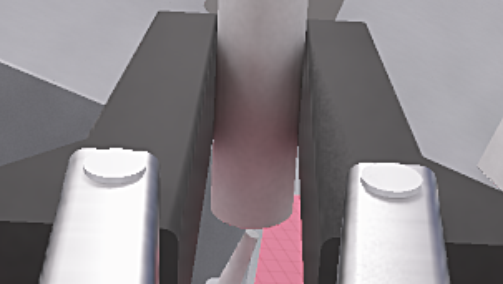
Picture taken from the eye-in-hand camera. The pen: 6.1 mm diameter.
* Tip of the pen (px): [252, 233]
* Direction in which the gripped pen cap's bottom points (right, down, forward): [-0.06, 0.93, 0.35]
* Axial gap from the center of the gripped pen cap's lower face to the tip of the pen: 4 mm
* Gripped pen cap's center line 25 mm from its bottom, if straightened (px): [333, 33]
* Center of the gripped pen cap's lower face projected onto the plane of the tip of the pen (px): [240, 232]
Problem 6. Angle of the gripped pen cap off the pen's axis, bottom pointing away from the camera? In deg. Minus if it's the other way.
4.7
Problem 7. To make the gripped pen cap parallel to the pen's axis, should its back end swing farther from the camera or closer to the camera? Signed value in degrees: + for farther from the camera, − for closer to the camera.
4.7
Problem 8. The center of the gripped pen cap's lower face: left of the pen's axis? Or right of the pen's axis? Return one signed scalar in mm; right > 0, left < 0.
-1
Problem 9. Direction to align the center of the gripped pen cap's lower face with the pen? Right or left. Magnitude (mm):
Right, 1 mm
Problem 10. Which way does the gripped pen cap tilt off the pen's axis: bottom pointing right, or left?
Right
